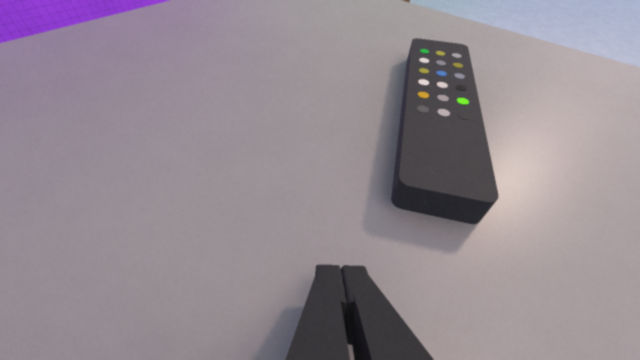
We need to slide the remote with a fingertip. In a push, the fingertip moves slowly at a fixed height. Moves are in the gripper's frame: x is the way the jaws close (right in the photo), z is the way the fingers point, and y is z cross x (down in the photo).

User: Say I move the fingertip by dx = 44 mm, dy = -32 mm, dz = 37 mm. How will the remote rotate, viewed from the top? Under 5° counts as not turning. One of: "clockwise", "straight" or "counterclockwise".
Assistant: straight

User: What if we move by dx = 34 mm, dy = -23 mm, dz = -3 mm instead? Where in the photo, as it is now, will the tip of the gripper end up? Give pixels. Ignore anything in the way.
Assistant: (437, 229)
